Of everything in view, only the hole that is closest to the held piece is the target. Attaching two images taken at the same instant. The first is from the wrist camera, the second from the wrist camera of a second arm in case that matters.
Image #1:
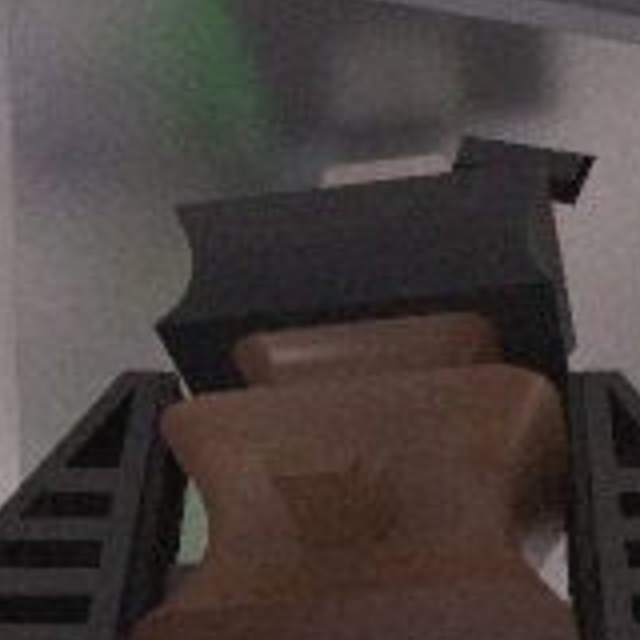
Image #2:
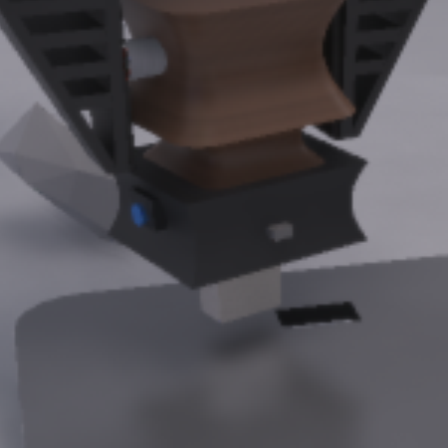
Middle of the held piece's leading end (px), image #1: (389, 180)
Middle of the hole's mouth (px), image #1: (520, 171)
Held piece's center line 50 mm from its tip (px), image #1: (377, 567)
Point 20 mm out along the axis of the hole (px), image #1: (524, 303)
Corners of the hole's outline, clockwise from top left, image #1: (463, 134), (596, 156), (574, 205), (446, 185)
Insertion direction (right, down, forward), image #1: [0.01, -0.78, 0.62]
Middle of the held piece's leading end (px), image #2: (241, 308)
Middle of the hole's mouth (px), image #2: (317, 315)
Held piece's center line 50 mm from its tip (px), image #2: (228, 50)
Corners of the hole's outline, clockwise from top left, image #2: (274, 310), (351, 301), (361, 320), (283, 329)
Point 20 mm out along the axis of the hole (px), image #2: (315, 222)
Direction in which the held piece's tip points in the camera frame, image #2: [-0.02, 0.83, 0.55]
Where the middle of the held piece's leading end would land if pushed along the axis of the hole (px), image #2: (242, 326)
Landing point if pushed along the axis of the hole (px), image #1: (390, 156)
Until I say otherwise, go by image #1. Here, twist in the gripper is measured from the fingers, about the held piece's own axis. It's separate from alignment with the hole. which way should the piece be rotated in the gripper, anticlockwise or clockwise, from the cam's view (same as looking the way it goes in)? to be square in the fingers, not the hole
clockwise
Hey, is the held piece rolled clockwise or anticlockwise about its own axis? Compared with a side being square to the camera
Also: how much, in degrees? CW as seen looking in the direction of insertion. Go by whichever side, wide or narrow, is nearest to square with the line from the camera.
Anticlockwise, 12.9 deg
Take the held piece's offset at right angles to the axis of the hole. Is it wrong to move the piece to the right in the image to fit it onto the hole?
No
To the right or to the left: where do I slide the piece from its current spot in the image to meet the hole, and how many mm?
To the right, 15 mm
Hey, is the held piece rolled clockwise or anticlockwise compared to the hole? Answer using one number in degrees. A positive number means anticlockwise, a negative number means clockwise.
22.4
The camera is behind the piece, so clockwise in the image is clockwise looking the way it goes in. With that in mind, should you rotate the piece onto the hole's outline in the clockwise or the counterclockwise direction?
Rotate it in the clockwise direction.
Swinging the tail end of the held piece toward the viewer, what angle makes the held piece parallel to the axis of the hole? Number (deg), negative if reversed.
-0.6
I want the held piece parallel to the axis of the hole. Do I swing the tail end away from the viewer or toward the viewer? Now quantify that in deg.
Away, 0.6 deg
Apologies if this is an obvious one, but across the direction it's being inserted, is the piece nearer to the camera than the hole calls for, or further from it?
nearer
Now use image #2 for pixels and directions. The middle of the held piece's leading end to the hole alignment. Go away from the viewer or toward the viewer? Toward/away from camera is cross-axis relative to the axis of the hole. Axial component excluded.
Away
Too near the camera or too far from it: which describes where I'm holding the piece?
Too near the camera.
